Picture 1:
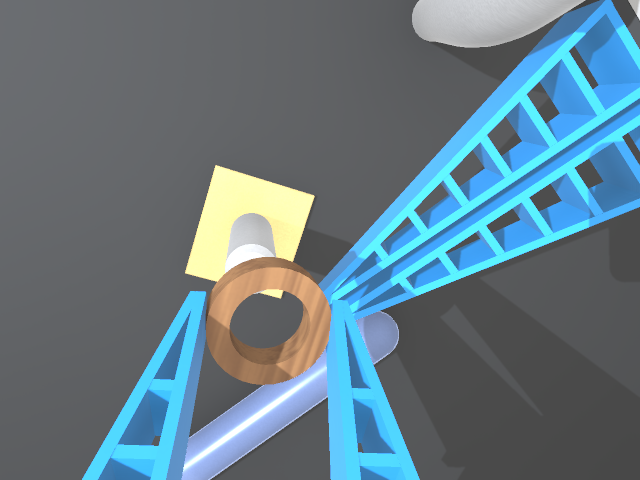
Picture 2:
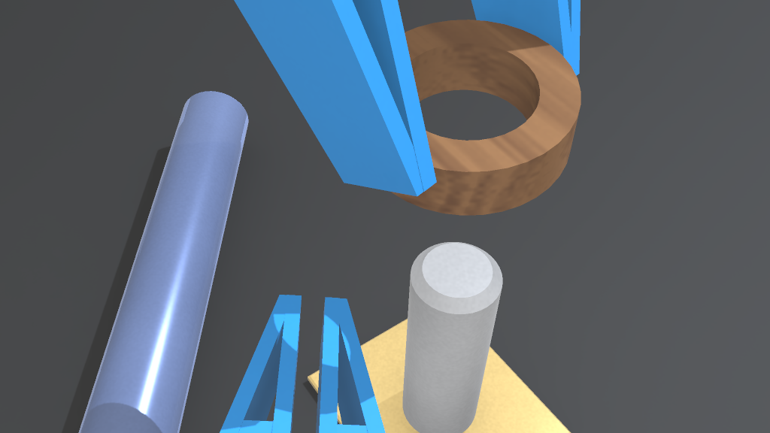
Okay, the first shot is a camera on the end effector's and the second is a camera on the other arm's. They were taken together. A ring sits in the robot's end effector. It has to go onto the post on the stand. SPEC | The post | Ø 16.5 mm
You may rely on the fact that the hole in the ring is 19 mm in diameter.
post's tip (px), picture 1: (251, 271)
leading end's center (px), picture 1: (265, 313)
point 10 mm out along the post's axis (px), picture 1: (251, 282)
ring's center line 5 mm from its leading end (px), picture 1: (268, 321)
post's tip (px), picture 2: (457, 269)
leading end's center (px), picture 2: (464, 135)
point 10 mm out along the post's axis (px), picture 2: (462, 231)
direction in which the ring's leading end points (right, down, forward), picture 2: [0.04, 0.62, 0.78]
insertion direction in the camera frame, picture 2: [-0.01, 0.68, 0.73]
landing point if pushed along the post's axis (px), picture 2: (446, 282)
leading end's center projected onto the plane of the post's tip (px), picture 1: (263, 270)
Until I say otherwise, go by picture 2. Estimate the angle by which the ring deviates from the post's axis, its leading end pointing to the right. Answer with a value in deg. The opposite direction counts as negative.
+2.3
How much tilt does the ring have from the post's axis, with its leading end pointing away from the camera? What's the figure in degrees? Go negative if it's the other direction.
+5.2
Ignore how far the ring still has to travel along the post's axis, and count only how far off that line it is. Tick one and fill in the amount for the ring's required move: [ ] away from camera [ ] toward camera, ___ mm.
Away from camera, 3.2 mm
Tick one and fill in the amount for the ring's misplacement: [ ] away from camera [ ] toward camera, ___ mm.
Toward camera, 3.2 mm
